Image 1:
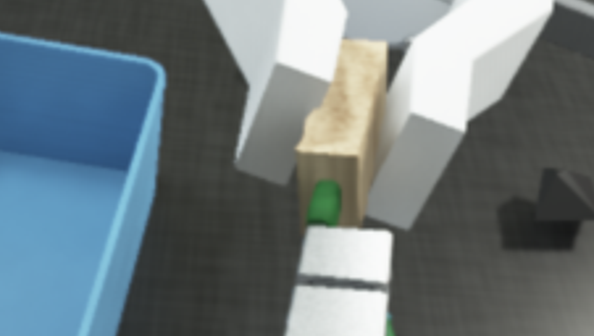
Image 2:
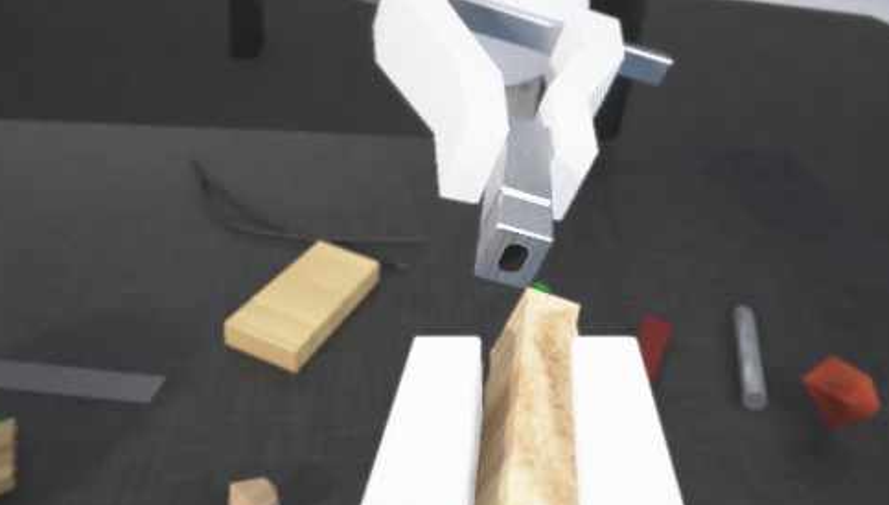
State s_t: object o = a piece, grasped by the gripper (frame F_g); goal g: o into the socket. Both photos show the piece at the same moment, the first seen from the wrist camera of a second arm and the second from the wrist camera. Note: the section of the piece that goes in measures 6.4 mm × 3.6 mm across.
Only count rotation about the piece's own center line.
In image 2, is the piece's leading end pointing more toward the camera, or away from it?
away

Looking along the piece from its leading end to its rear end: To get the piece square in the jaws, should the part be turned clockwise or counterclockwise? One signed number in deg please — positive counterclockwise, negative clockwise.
-22
